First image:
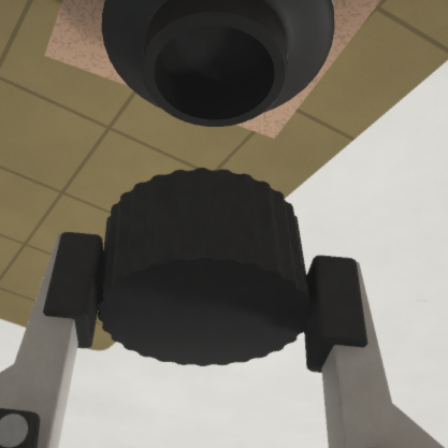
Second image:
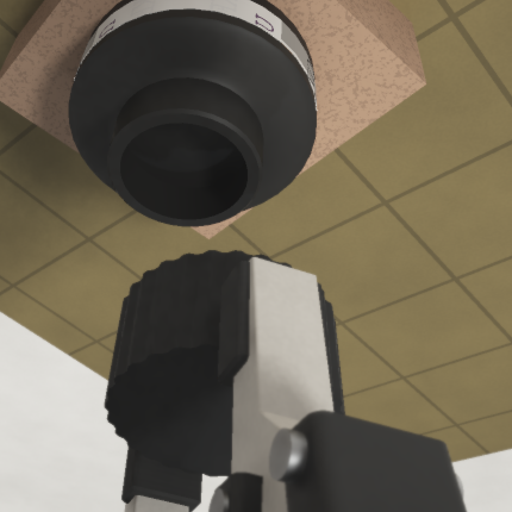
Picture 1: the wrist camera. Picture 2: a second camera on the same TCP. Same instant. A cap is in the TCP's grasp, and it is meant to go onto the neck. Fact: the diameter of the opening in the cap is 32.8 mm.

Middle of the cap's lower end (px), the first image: (201, 232)
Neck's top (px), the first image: (213, 75)
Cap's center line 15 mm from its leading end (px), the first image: (203, 299)
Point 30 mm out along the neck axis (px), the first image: (208, 177)
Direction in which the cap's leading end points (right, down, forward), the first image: [0.03, -0.72, 0.69]
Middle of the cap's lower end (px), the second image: (226, 325)
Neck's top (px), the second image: (183, 174)
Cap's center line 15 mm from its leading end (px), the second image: (223, 398)
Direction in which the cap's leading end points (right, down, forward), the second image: [0.10, -0.69, 0.72]
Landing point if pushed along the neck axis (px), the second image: (235, 193)
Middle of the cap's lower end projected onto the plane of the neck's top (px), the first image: (207, 115)

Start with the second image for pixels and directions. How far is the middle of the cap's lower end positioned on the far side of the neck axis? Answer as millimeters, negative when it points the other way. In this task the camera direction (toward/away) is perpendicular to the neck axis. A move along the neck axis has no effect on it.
3.8

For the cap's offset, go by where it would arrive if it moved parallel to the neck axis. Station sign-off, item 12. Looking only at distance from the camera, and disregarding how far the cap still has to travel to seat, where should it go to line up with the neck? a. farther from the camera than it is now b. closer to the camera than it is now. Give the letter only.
b

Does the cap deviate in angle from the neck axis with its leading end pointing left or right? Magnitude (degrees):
Left, 1°

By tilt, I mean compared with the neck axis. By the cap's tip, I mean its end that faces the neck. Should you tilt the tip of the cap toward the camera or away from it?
toward

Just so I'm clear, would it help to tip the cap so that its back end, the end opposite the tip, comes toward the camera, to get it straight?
No
